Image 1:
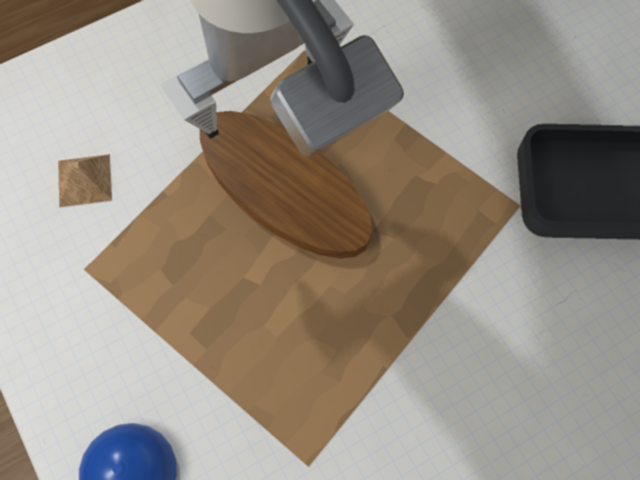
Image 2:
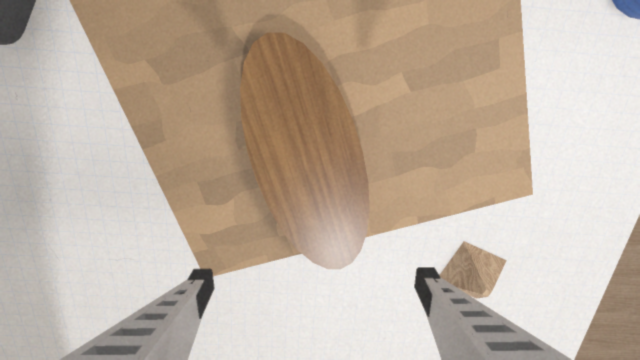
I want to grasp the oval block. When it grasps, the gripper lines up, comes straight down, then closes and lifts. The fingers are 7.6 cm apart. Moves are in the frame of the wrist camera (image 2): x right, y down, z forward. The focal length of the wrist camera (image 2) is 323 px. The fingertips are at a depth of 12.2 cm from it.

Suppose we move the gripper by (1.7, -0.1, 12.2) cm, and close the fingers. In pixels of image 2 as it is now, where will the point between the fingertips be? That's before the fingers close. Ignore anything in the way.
(340, 228)

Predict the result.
A finger hits the oval block on the way in.
